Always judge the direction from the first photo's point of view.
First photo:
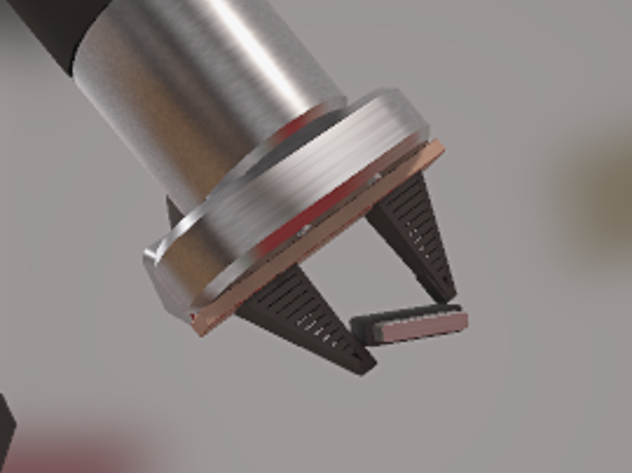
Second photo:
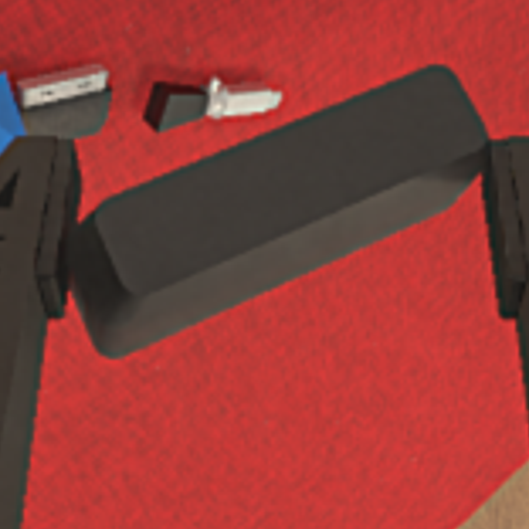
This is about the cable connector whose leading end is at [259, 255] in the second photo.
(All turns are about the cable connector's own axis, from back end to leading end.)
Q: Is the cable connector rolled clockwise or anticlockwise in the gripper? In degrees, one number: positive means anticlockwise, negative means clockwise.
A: -26
